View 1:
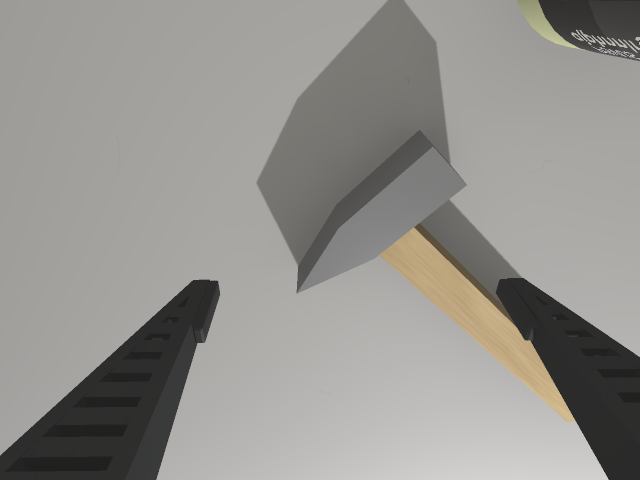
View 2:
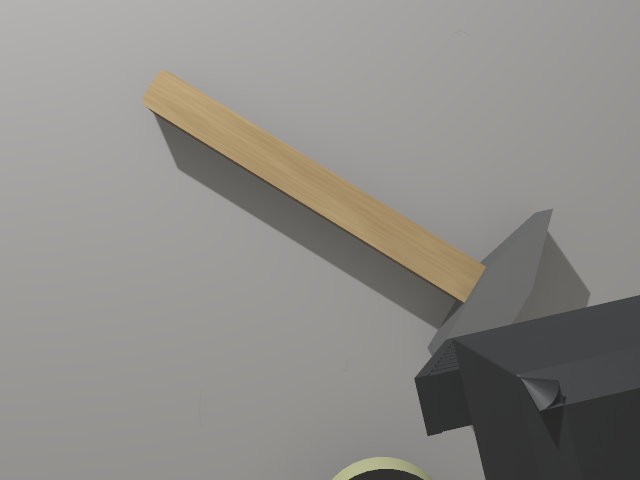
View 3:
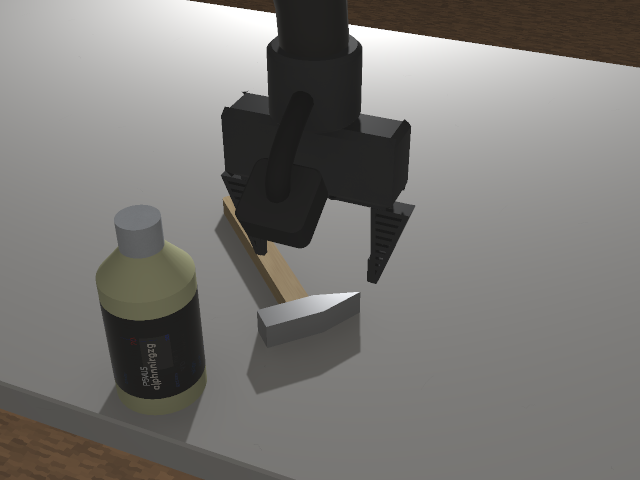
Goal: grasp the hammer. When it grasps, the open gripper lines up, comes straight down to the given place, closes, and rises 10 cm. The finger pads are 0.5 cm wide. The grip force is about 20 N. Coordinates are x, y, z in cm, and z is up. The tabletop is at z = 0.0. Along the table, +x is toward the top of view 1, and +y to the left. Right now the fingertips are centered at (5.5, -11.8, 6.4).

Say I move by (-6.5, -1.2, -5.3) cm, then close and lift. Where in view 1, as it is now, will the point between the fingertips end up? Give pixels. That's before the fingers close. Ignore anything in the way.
(365, 326)

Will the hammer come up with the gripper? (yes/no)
no
